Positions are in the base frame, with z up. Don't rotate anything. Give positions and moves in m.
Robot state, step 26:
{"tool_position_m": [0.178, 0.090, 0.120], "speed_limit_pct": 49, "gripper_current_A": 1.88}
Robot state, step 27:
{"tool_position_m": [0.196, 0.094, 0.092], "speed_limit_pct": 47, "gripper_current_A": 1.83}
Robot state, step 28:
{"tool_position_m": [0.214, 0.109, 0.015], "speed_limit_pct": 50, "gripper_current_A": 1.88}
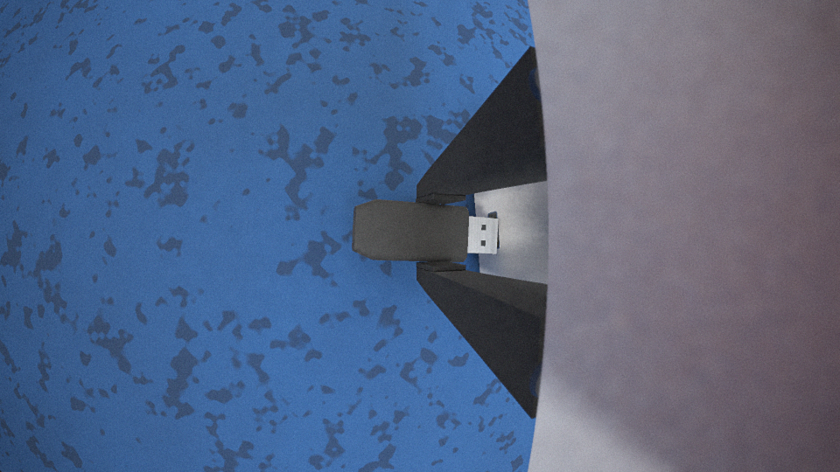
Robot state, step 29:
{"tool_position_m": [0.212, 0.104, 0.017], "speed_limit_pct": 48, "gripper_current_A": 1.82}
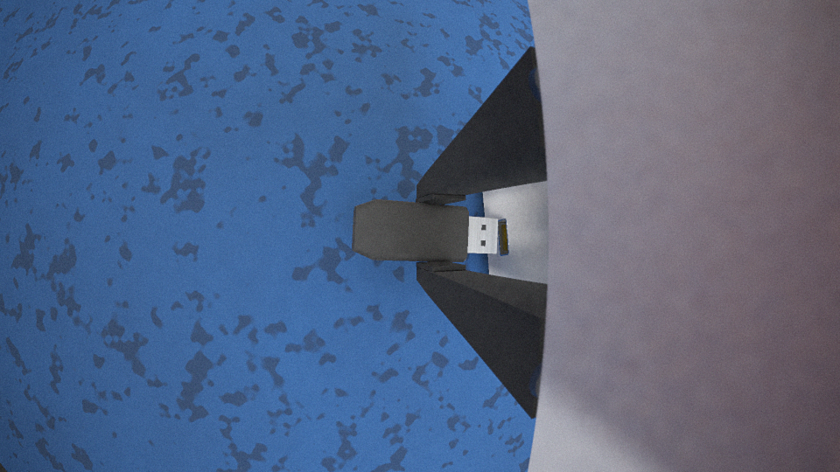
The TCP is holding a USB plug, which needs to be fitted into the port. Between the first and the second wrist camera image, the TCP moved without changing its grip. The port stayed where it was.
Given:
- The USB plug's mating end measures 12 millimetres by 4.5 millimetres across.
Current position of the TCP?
[0.212, 0.104, 0.017]
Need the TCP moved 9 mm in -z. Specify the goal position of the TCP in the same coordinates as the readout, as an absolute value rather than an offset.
[0.212, 0.104, 0.008]
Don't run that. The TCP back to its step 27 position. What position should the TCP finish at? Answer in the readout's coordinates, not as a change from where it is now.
[0.196, 0.094, 0.092]
